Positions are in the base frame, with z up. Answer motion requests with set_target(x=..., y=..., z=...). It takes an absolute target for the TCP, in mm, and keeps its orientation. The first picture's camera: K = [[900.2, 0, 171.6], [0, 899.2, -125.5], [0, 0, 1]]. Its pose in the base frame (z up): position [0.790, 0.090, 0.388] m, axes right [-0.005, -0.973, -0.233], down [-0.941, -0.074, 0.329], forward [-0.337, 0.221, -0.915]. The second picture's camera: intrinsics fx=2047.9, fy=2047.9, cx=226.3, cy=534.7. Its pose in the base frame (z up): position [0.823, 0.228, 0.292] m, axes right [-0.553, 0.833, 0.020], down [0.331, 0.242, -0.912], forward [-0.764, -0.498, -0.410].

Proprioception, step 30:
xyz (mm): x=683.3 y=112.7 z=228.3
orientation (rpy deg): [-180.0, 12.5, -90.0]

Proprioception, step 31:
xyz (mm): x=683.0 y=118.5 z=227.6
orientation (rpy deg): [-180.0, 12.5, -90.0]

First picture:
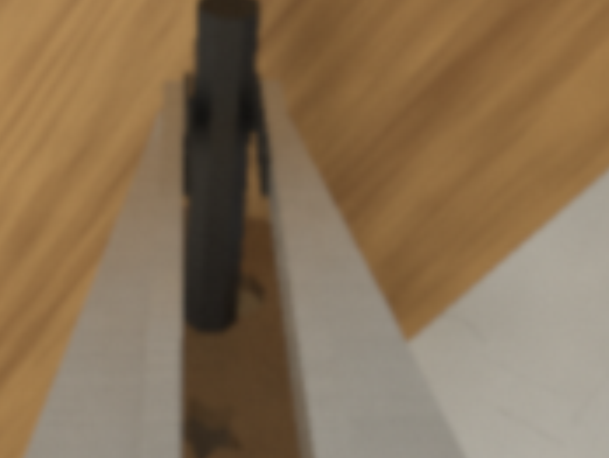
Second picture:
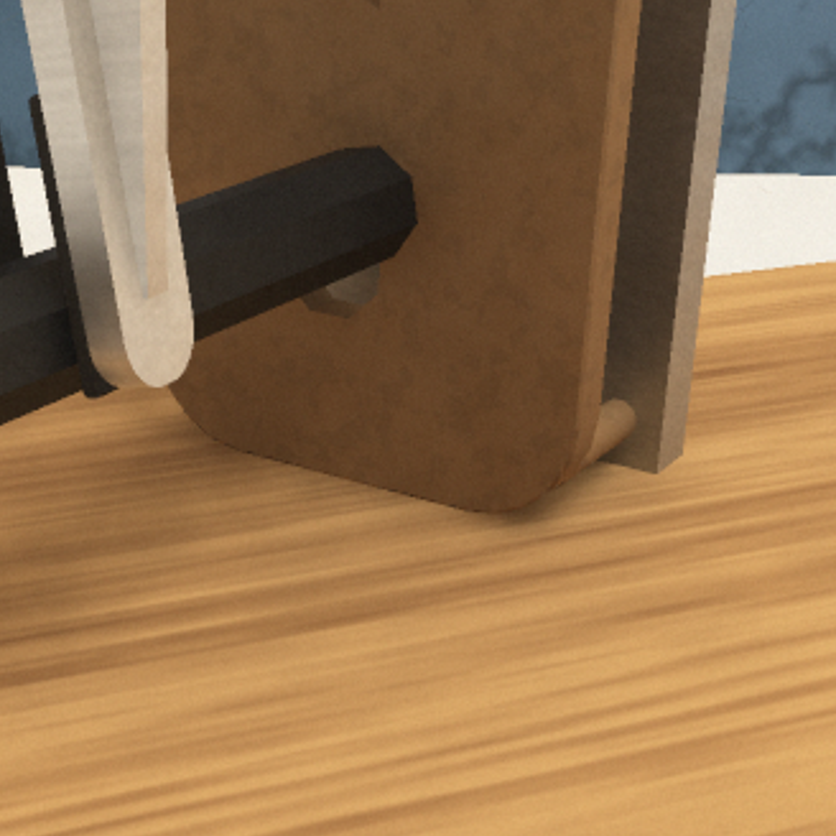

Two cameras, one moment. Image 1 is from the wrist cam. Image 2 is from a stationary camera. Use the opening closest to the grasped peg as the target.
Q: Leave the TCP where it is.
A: set_target(x=683.0, y=118.5, z=227.6)
